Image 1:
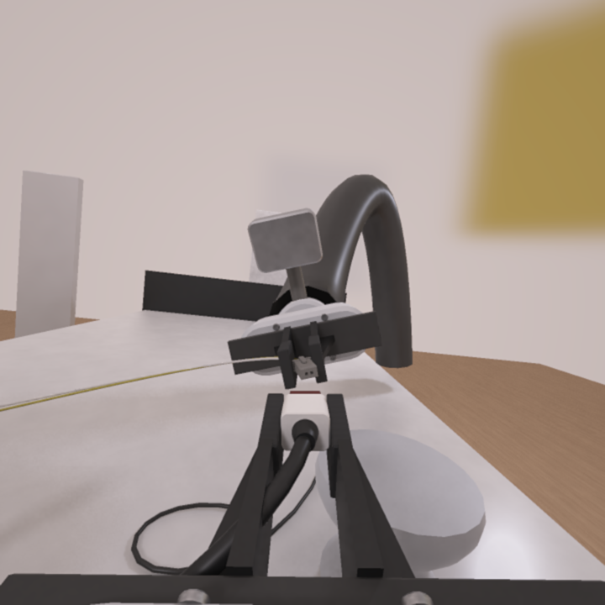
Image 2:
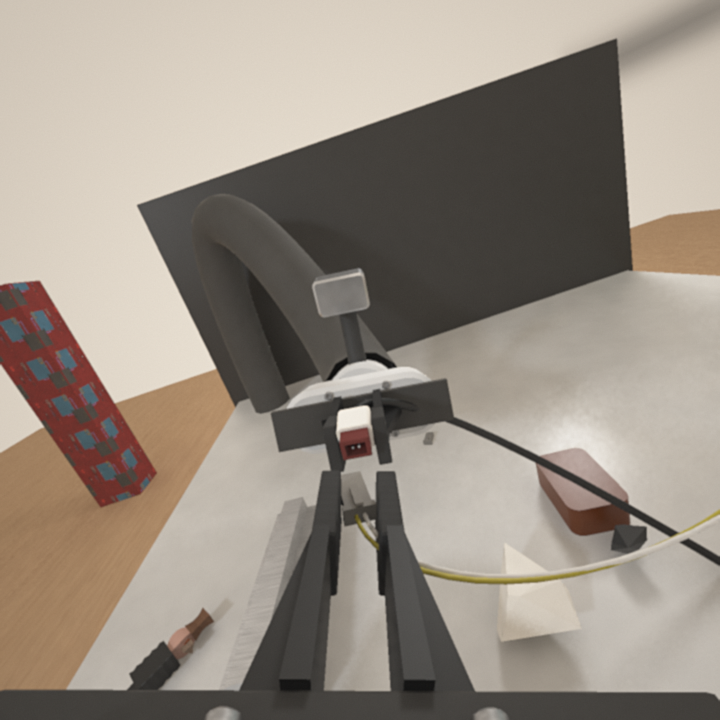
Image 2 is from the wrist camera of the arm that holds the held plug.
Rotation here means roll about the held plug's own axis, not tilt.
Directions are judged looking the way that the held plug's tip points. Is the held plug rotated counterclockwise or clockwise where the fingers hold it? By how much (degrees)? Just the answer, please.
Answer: counterclockwise, 4°
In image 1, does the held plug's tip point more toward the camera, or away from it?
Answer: toward
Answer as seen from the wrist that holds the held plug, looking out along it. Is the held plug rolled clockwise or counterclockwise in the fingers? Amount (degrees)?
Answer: counterclockwise, 4°
